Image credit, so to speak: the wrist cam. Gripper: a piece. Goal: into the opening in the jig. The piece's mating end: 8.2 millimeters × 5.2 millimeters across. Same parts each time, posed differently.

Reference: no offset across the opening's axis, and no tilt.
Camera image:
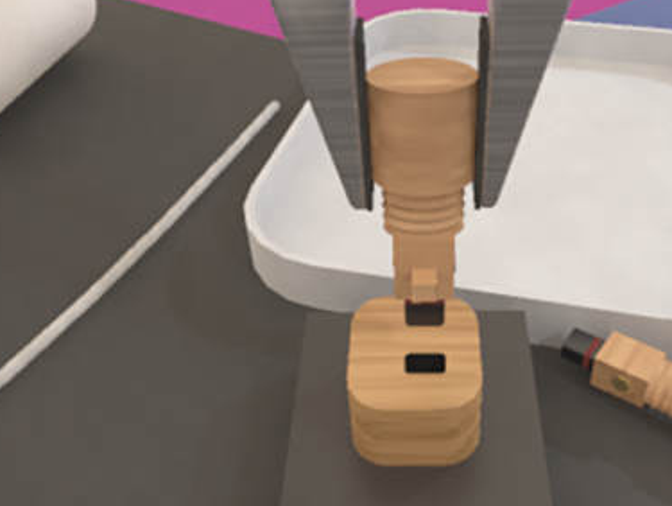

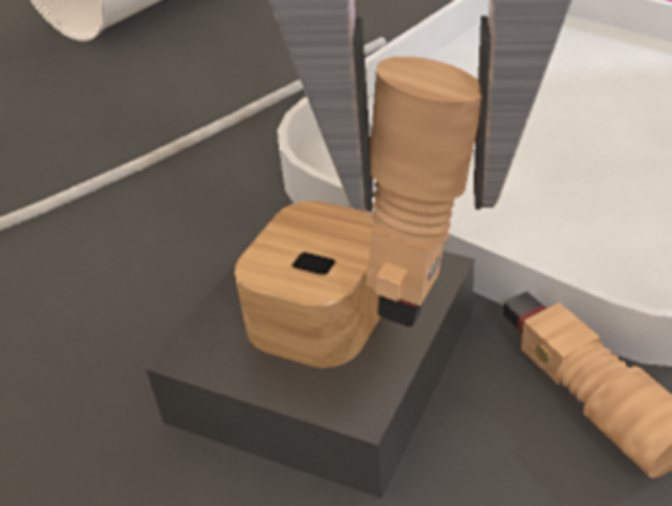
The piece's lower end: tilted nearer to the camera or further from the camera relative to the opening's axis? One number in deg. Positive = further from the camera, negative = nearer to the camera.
+3
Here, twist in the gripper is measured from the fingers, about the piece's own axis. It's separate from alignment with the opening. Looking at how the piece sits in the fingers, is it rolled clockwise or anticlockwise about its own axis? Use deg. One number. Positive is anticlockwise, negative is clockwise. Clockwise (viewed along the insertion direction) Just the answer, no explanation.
-22
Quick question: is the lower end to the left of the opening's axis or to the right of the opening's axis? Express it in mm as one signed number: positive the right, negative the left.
+17.1
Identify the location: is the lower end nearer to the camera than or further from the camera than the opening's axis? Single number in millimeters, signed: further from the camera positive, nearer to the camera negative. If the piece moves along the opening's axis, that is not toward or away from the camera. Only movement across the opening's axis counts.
-18.8
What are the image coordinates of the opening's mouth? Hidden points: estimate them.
[313, 263]
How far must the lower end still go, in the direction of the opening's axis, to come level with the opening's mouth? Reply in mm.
0.6 mm

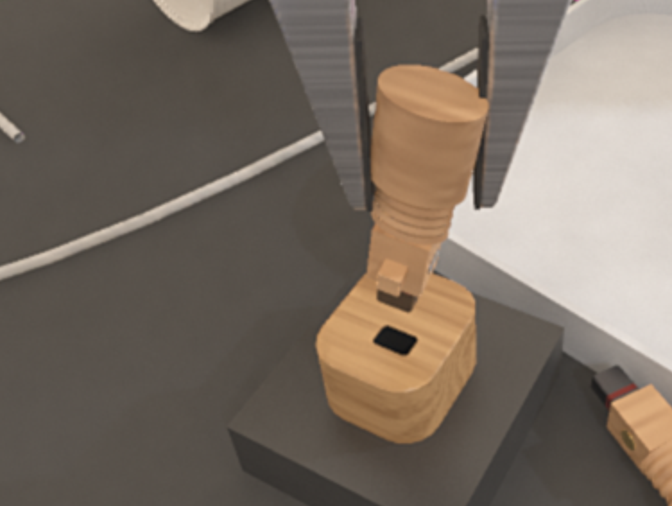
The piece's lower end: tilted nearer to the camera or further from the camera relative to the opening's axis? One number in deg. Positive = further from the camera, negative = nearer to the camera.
+6
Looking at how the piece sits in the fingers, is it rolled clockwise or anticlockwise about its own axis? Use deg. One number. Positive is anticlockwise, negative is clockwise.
-21
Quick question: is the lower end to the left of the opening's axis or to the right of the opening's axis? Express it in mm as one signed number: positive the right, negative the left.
+1.3
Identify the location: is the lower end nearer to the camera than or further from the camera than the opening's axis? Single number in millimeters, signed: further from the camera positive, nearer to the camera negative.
+1.6
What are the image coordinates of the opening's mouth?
[395, 340]
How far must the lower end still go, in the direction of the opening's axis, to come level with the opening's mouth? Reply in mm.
11.7 mm

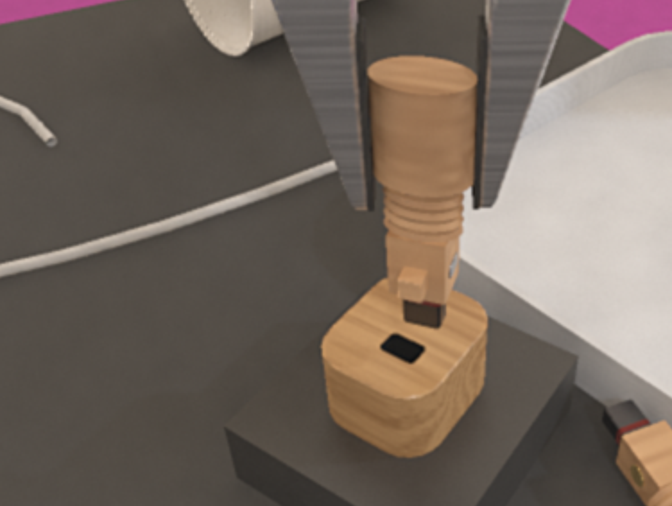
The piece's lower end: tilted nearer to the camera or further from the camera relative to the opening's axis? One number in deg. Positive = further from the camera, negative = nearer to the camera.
0
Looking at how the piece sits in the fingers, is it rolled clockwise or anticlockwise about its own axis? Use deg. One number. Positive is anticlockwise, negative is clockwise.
-18
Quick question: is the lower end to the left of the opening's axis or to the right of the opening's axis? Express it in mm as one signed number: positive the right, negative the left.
+4.7
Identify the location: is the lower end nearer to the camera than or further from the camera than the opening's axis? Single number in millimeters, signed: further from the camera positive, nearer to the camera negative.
-0.3
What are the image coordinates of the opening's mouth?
[402, 348]
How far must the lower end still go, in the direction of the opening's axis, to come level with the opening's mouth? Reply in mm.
9.2 mm

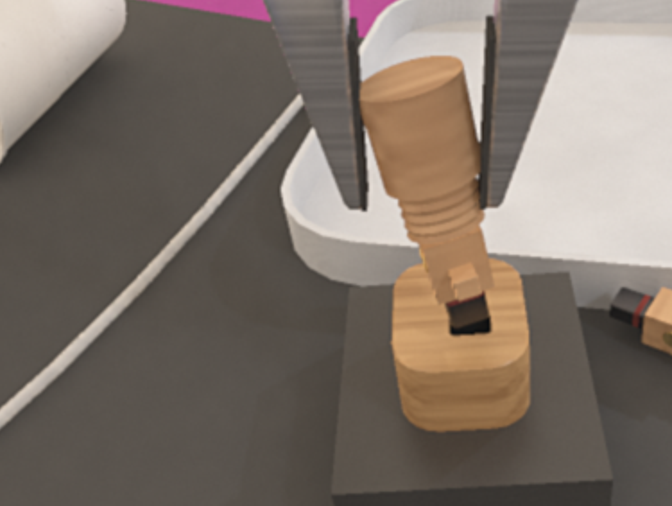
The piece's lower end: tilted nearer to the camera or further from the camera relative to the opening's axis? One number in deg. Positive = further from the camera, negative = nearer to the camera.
0
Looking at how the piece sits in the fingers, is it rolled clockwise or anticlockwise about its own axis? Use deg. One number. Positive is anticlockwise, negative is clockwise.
+14
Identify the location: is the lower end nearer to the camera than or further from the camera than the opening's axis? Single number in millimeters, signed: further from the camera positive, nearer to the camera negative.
-3.1
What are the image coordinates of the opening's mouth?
[470, 324]
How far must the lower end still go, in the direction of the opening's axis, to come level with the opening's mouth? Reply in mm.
6.1 mm

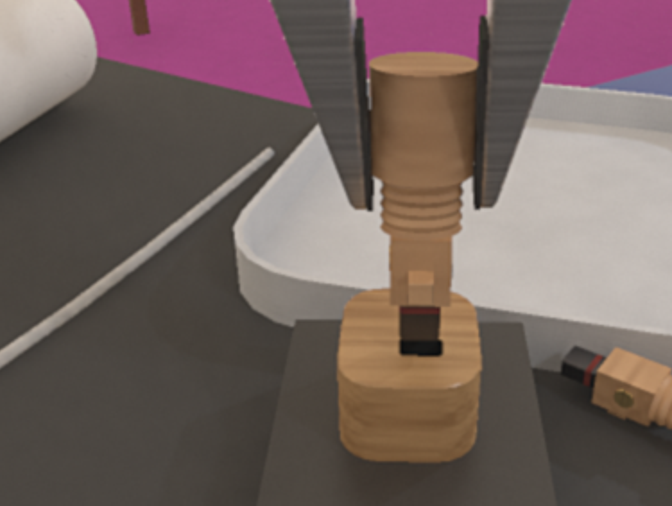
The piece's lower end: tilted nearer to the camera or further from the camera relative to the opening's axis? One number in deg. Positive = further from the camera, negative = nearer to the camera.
0
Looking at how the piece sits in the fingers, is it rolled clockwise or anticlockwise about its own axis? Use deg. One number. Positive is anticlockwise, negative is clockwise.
0
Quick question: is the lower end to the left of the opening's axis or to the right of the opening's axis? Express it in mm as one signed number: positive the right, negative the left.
-0.4
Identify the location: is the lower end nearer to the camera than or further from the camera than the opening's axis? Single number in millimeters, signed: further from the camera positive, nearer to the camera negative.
-0.2
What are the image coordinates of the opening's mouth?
[421, 347]
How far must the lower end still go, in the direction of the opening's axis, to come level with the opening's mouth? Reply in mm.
3.8 mm

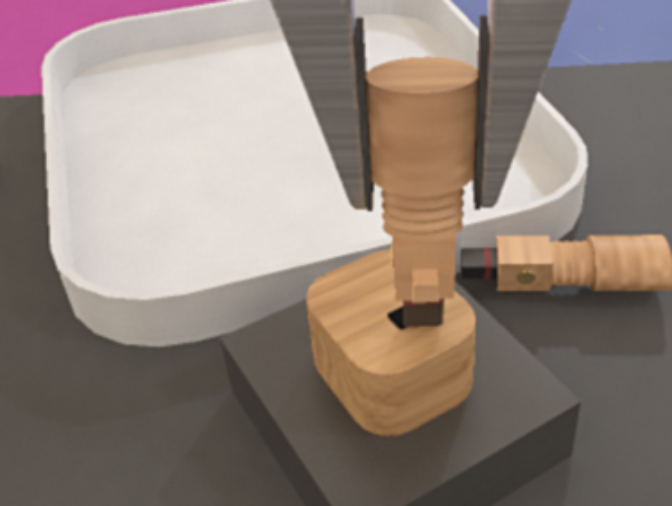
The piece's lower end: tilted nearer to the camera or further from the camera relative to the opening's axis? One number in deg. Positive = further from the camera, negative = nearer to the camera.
0
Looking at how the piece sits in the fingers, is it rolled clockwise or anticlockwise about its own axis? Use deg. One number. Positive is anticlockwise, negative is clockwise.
+3
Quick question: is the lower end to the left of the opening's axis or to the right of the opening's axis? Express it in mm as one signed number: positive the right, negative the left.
+2.6
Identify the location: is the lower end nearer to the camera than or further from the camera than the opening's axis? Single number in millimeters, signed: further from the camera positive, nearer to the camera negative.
-2.8
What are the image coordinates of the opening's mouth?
[410, 314]
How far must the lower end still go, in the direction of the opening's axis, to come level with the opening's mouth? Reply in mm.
1.5 mm

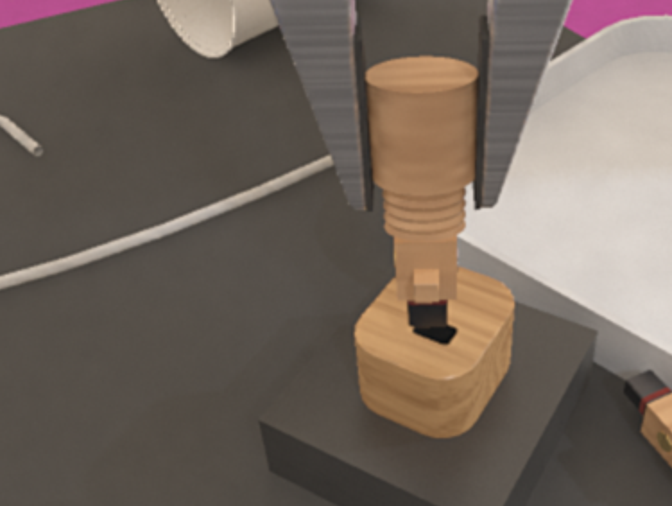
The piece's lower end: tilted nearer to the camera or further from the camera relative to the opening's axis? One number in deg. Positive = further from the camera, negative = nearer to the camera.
0
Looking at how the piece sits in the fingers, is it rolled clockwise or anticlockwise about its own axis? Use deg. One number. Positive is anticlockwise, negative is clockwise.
0
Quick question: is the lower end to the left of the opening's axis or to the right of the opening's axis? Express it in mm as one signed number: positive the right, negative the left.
-1.6
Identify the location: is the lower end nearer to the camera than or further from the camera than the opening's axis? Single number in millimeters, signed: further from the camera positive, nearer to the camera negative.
-5.0
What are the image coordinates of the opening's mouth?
[435, 330]
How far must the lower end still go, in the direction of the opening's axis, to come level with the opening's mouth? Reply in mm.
8.8 mm
